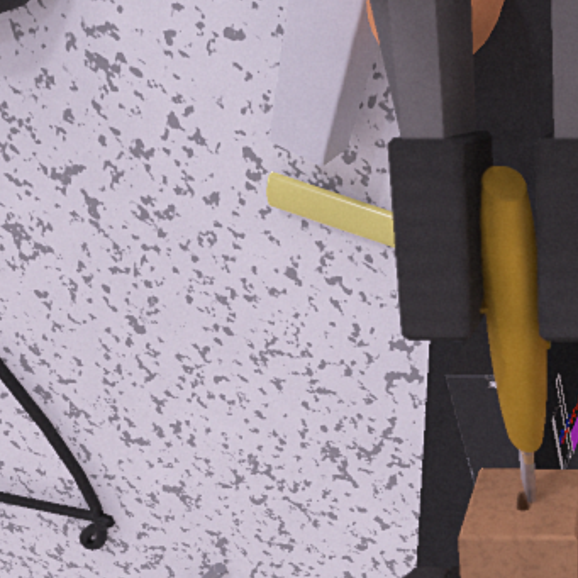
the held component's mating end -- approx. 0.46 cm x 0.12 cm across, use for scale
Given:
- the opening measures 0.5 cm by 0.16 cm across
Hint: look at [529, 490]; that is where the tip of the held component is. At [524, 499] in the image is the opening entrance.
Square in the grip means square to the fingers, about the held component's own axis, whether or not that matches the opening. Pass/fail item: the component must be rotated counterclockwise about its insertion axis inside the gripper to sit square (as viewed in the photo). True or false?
False
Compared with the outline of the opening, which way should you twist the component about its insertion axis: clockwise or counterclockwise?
Twist it clockwise.
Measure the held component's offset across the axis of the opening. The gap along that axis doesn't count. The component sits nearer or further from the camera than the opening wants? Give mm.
Further, 1.0 mm.
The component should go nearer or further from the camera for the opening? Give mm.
Nearer, 1.0 mm.
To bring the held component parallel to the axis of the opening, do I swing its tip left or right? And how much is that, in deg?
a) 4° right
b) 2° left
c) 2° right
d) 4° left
b
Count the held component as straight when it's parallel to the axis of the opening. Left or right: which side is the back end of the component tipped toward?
Left
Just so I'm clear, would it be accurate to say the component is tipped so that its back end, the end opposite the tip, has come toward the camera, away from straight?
Yes
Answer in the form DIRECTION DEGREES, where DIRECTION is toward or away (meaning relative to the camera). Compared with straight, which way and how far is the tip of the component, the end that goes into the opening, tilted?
away 16
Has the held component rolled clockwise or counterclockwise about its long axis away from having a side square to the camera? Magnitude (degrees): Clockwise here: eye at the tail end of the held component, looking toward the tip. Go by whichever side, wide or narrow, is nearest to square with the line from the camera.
8° counterclockwise
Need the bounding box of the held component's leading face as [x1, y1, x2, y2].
[520, 477, 537, 504]
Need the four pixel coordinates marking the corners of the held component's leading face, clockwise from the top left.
[520, 478], [530, 477], [537, 502], [528, 504]
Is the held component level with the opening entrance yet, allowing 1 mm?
Yes
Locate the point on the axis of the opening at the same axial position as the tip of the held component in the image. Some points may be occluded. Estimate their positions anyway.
[524, 494]
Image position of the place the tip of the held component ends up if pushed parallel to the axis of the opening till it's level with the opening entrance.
[529, 495]
